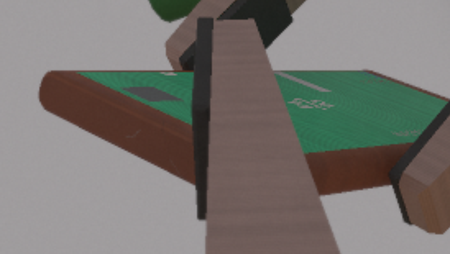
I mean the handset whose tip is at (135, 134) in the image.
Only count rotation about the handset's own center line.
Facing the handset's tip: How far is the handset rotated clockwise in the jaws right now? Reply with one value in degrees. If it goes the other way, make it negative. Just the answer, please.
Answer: -5
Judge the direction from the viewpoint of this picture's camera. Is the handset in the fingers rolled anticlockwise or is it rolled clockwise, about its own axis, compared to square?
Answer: Anticlockwise
